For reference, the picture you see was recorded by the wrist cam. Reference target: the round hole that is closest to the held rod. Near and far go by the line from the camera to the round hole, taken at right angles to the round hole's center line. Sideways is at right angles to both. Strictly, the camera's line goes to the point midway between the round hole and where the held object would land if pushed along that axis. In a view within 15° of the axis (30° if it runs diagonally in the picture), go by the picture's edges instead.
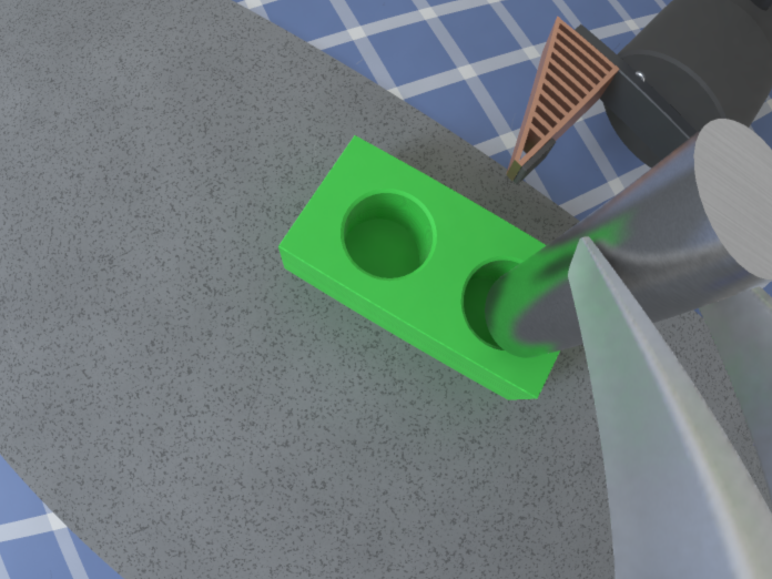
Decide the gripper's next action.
Swing the held rod's tail end 4° closer to the camera, pivoting on its leading end. Move the held rod 6 mm up in the image and 3 mm closer to the camera. Then slide it straight in.
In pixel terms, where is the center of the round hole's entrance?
(507, 302)
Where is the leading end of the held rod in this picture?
(526, 313)
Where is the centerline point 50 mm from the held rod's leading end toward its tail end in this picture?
(609, 273)
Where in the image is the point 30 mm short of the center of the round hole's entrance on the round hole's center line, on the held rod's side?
(542, 282)
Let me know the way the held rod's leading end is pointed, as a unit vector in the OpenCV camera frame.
[-0.09, 0.36, 0.93]
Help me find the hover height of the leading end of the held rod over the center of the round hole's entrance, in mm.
3 mm
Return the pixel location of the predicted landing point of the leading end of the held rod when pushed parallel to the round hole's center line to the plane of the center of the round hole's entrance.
(523, 314)
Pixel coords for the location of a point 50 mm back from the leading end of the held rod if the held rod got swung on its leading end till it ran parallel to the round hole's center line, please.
(599, 276)
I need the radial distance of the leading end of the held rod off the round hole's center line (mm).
7 mm
